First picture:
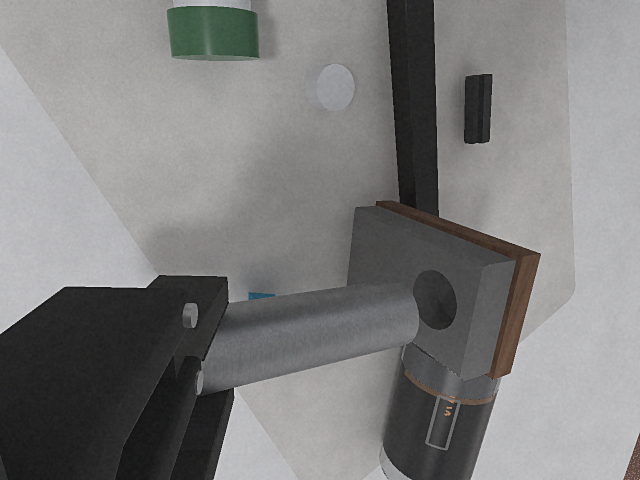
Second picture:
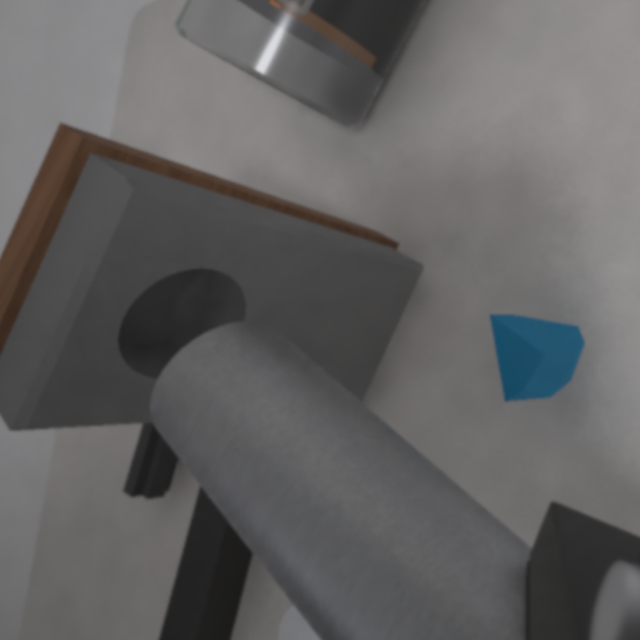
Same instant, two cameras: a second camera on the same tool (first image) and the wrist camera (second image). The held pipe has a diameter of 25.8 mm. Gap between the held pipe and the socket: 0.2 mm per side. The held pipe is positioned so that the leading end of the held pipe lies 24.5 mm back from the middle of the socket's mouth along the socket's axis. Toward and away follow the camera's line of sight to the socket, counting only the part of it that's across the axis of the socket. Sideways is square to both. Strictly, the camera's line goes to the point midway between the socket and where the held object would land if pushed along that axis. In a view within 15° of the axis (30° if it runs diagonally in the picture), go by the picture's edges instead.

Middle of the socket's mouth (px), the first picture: (433, 299)
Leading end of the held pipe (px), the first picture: (395, 312)
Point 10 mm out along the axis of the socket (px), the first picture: (415, 303)
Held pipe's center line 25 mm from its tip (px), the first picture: (343, 322)
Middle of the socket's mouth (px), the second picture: (187, 324)
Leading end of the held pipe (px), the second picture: (226, 382)
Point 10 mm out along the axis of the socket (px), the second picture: (210, 345)
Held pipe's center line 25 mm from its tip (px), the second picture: (301, 460)
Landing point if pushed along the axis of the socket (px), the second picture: (165, 325)
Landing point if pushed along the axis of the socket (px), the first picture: (441, 302)
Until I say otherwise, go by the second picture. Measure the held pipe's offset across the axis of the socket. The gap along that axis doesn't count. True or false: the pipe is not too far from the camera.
True
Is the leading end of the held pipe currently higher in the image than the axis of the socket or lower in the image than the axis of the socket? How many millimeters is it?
3.0 mm lower
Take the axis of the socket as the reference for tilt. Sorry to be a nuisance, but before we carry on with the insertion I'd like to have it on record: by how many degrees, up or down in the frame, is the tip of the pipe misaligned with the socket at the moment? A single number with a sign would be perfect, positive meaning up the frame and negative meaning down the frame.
+2°
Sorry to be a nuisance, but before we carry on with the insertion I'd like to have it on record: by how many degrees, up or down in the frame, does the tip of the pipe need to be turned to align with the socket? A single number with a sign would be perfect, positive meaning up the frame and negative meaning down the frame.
-2°
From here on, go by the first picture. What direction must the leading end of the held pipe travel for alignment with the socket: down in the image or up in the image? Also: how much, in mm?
1.9 mm up
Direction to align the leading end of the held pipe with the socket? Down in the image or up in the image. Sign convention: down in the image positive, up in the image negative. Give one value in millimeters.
-1.9
